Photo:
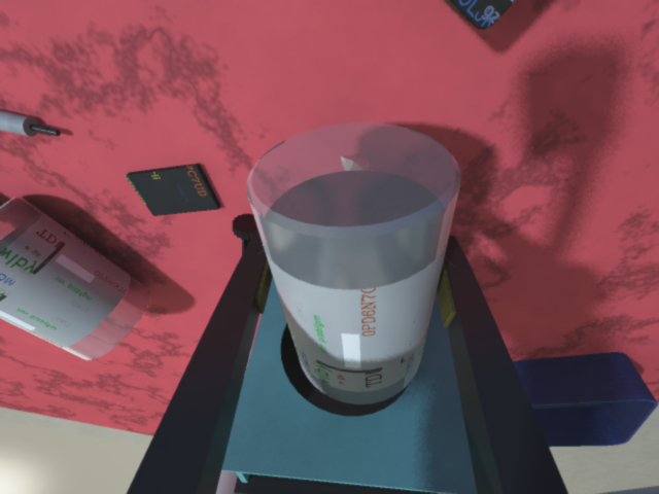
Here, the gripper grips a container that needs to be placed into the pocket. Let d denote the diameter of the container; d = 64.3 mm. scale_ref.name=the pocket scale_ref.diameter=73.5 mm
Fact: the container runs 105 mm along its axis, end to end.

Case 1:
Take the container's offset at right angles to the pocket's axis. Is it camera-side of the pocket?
Yes.

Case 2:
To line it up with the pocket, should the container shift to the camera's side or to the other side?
the other side

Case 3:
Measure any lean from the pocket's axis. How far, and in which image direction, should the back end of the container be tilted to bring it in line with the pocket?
8° to the right

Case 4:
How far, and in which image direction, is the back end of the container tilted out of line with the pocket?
8° to the left

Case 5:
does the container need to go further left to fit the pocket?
yes
